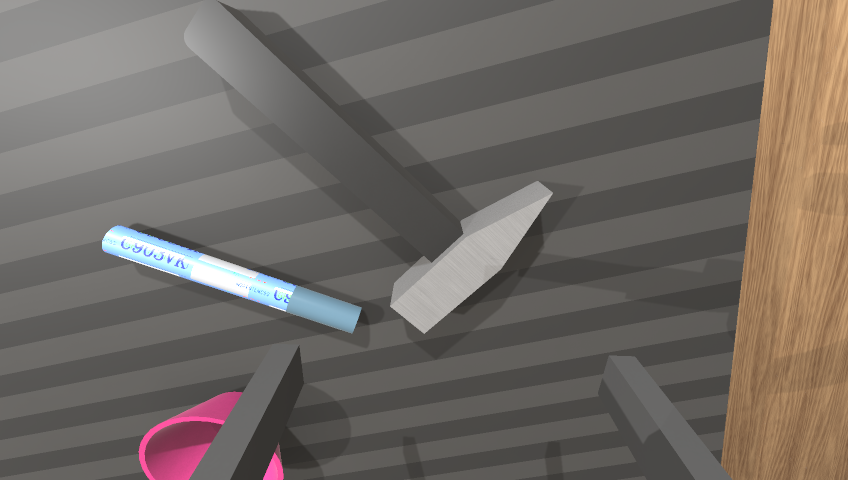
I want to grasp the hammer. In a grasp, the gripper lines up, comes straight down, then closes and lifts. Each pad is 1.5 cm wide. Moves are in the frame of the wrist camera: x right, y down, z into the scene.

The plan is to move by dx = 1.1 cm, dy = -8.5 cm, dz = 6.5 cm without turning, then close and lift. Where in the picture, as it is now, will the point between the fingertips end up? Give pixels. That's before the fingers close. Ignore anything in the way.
(463, 147)

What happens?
A finger hits the hammer on the way in.

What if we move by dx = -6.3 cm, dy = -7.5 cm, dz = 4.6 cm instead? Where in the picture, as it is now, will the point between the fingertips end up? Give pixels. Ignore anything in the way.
(298, 158)
